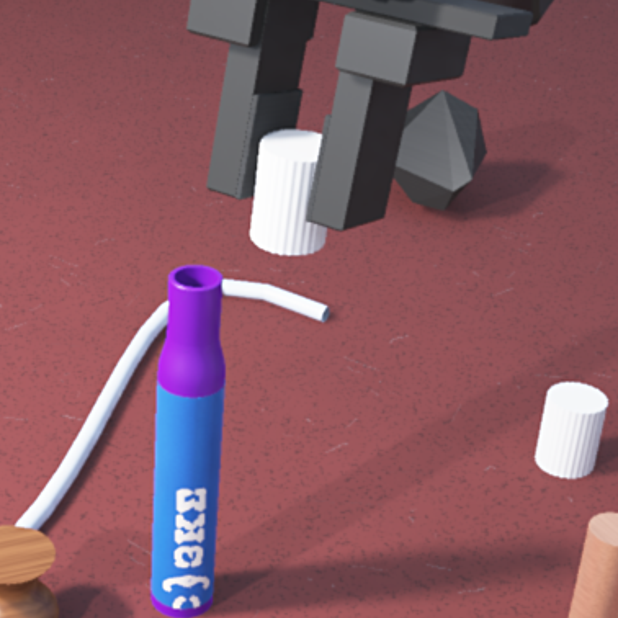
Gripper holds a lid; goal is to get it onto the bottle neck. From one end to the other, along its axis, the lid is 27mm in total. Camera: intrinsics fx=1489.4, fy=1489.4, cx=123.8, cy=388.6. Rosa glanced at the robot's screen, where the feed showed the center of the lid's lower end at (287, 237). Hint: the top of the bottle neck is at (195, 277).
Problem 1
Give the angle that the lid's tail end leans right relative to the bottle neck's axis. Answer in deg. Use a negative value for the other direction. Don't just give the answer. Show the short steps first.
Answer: Lower end at (287, 237)
20 mm back along its center line: (296, 171)
If it were straight, that would be at (293, 170)
The difference has a component of 3.0 px right
At about 3.76 px/mm, that's 3.0 / 3.76 = 0.8 mm
Its tail end leans asin(0.8 / 20) = 2° that way, so its lower end points left
Answer: 2
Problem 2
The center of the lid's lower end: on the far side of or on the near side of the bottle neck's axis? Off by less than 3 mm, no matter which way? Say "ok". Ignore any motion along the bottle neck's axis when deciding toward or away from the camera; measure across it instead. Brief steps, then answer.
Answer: Lower end at (287, 237), bottle neck at (195, 277)
Gap along the axis ≈ 10.5 mm
Pushed straight on, it lands at (285, 271)
Its miss has a component of 10.5 px to the far side
Scale that way ≈ 1.66 px/mm
Offset = 10.5 / 1.66 = 6.3 mm
Answer: far side
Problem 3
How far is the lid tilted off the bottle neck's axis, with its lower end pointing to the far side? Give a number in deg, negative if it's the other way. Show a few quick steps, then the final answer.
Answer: If it were straight, the lid would be seen about 64° from end-on
It's seen about 63° from end-on
Its tail end leans 64 - 63 = 1° to the near side, so its lower end points to the far side
Answer: 1
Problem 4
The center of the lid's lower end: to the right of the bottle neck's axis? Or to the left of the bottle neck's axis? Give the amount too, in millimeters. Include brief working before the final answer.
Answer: Lower end at (287, 237), bottle neck at (195, 277)
Gap along the axis ≈ 10.5 mm
Pushed straight on, it lands at (285, 271)
Its miss has a component of 88.7 px right
Scale that way ≈ 3.62 px/mm
Offset = 88.7 / 3.62 = 24.5 mm
Answer: right, 24.5 mm
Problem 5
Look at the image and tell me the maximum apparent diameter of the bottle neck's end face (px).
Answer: 54 px
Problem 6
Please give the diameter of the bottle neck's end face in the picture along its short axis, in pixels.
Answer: 25 px
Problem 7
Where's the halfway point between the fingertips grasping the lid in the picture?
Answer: (294, 204)
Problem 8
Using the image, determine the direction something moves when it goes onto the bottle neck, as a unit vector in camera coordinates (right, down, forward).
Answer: [-0.01, 0.85, 0.53]
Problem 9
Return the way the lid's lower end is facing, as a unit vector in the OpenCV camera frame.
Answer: [-0.05, 0.83, 0.55]
